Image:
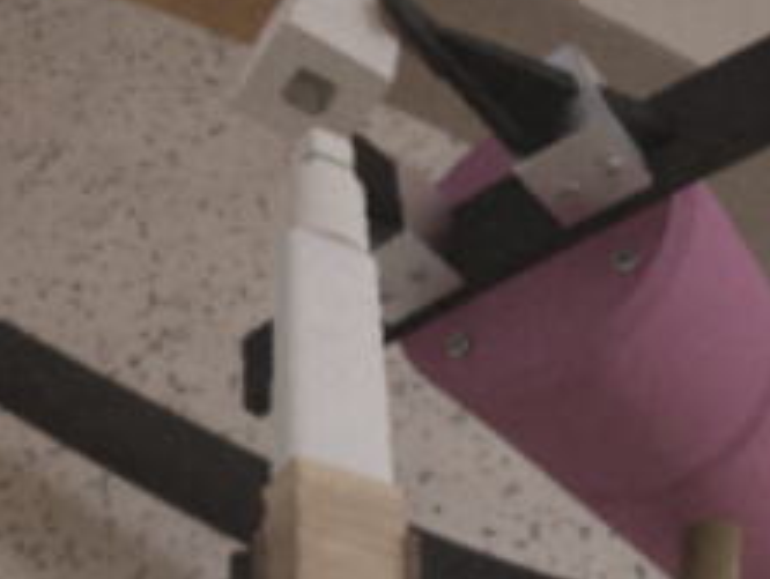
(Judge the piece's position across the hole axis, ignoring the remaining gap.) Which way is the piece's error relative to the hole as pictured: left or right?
Right
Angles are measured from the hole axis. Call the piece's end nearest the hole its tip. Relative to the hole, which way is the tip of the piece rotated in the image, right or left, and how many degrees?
Left, 10.7 degrees
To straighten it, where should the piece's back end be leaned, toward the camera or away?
It should be leaned toward the camera.
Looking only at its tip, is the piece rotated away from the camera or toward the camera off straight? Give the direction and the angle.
Toward the camera, 2.9°
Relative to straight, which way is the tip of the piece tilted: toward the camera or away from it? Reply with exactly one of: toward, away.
toward
